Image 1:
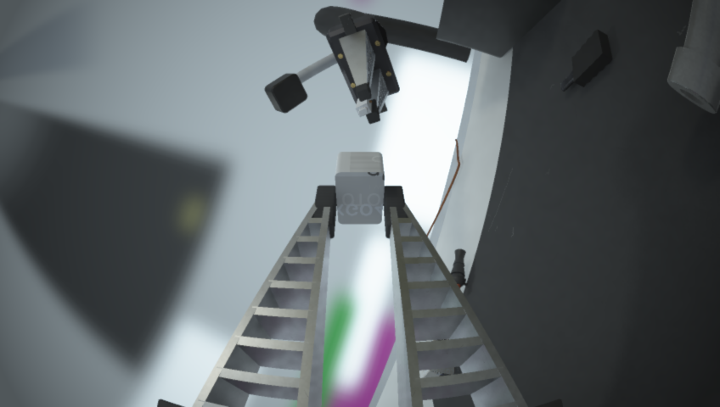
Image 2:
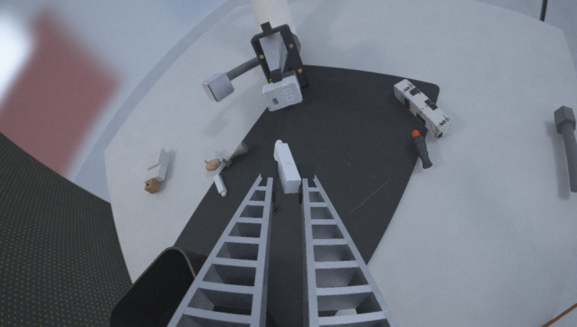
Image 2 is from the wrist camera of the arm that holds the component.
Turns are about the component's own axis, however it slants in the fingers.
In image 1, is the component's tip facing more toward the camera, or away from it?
toward
